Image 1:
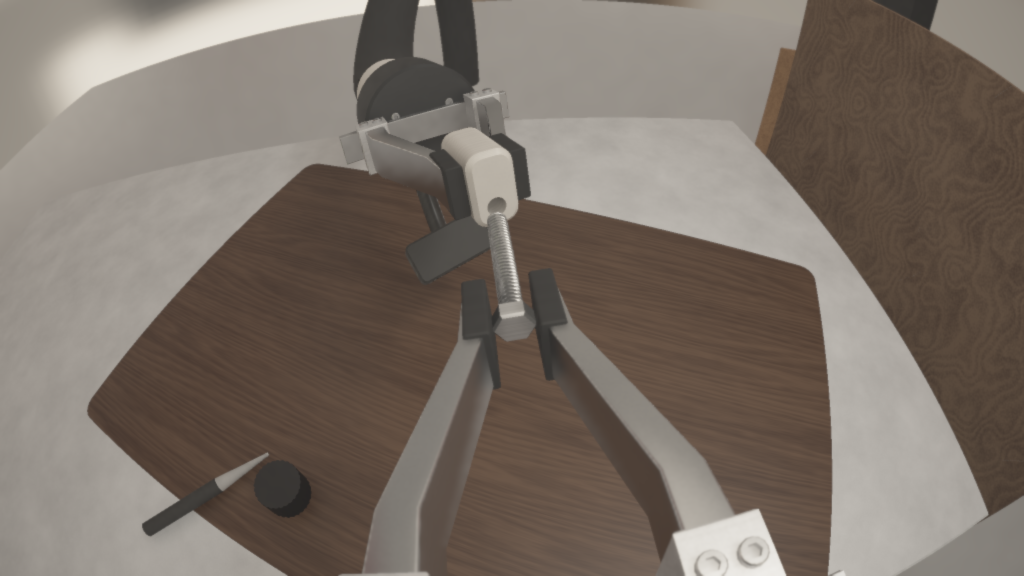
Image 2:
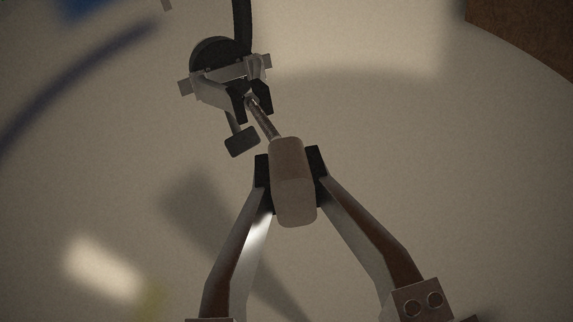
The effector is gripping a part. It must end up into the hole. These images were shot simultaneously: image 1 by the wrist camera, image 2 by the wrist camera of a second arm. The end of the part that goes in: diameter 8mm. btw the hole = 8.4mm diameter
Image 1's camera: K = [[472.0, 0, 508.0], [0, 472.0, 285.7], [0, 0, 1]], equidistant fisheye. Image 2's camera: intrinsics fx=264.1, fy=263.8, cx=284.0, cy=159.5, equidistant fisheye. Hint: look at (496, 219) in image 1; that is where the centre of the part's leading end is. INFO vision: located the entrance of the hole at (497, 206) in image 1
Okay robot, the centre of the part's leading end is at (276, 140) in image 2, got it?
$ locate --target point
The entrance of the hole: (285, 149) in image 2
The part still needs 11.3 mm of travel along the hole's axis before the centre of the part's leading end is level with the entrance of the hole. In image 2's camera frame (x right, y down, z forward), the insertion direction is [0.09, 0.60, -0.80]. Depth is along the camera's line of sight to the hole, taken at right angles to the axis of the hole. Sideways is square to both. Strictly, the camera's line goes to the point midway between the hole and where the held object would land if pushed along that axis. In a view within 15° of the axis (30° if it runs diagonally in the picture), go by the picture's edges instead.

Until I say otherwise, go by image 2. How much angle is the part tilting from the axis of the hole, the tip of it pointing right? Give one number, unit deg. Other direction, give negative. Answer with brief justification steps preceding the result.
Tip at (276, 140)
50 mm back along its center line: (251, 102)
If it were straight, that would be at (272, 105)
The difference has a component of 19.9 px left
At about 1.33 px/mm, that's 19.9 / 1.33 = 15.0 mm
Its back end leans asin(15.0 / 50) = 17° that way, so its tip points right
=> 17
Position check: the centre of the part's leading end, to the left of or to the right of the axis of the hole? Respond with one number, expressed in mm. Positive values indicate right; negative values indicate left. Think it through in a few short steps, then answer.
Tip at (276, 140), hole at (285, 149)
Gap along the axis ≈ 11.3 mm
Pushed straight in, it lands at (277, 151)
Its miss has a component of 8.1 px left
Scale that way ≈ 1.77 px/mm
Offset = 8.1 / 1.77 = 4.6 mm
=> -4.6
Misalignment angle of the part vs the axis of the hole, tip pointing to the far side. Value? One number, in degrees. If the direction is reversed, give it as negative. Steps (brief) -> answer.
Tip at (276, 140)
50 mm back along its center line: (251, 102)
If it were straight, that would be at (272, 105)
The difference has a component of 7.5 px to the near side
At about 1.2 px/mm, that's 7.5 / 1.2 = 6.2 mm
Its back end leans asin(6.2 / 50) = 7° that way, so its tip points to the far side
=> 7
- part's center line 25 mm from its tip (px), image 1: (503, 262)
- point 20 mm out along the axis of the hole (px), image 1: (516, 227)
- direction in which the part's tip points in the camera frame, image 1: [-0.12, -0.70, 0.71]
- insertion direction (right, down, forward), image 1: [-0.39, -0.52, 0.76]
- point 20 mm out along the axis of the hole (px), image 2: (282, 131)
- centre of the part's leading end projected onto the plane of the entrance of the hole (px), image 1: (486, 208)
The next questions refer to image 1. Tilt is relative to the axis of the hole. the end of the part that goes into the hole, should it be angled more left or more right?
left
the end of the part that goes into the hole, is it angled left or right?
right
